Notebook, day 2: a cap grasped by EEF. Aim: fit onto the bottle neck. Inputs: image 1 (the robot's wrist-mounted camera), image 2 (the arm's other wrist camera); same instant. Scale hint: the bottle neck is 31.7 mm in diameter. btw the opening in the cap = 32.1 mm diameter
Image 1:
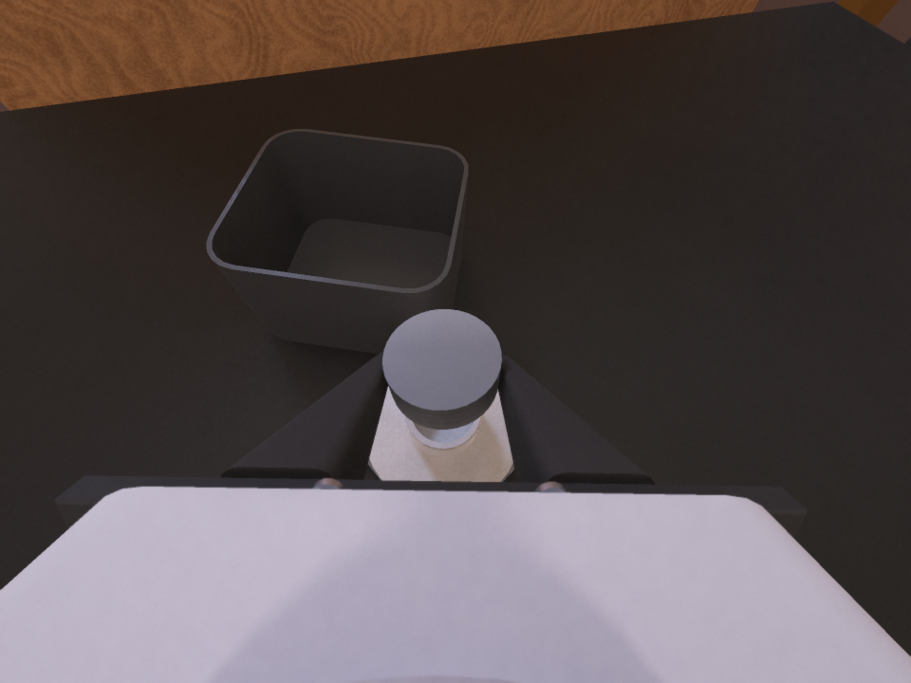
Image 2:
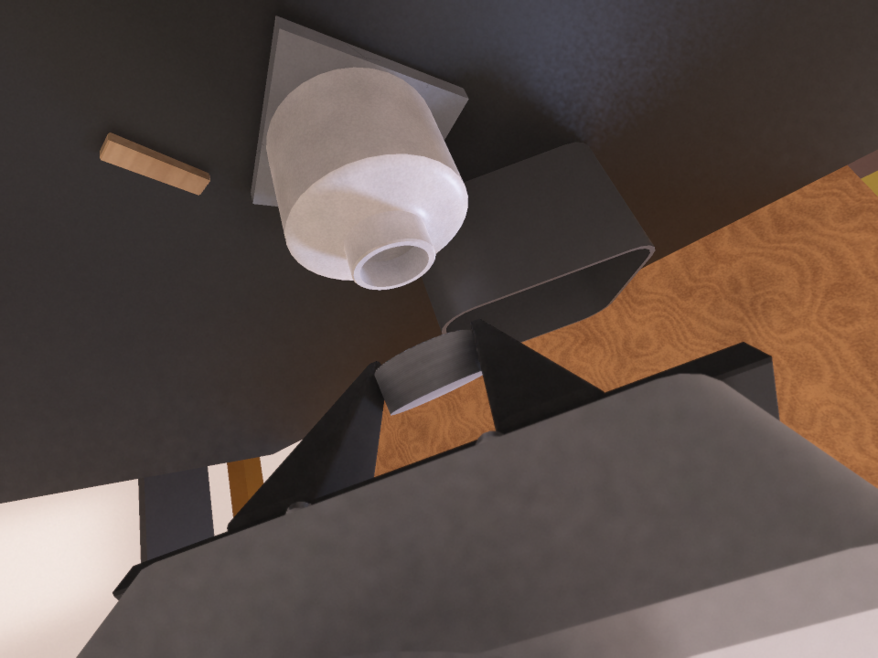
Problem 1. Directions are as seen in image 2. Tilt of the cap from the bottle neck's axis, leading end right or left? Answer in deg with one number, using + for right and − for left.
-5
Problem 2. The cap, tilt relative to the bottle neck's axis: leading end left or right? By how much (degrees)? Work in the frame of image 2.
left, 5°
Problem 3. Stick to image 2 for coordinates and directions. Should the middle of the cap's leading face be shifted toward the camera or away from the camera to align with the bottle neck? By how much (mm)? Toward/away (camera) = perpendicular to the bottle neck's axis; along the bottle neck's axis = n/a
0.0 mm
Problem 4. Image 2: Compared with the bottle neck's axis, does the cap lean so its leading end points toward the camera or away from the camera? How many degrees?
toward, 6°
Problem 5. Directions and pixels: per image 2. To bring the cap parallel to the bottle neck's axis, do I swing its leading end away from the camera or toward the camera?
away
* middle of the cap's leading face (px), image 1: (444,378)
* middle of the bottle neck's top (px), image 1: (443,410)
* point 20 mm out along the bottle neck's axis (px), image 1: (443,393)
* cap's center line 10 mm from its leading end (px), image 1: (442,362)
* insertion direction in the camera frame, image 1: [-0.03, 0.48, 0.88]
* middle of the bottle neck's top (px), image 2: (395,267)
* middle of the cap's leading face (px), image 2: (423,353)
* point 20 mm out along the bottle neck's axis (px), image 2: (411,315)
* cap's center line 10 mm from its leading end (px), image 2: (436,381)
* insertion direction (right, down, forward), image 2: [-0.32, -0.88, 0.35]
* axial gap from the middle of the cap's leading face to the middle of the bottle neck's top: 34.4 mm
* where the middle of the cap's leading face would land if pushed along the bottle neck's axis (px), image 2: (395,267)
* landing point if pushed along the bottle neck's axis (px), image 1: (443,410)
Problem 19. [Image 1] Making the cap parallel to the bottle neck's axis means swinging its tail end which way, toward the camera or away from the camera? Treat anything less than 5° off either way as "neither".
toward
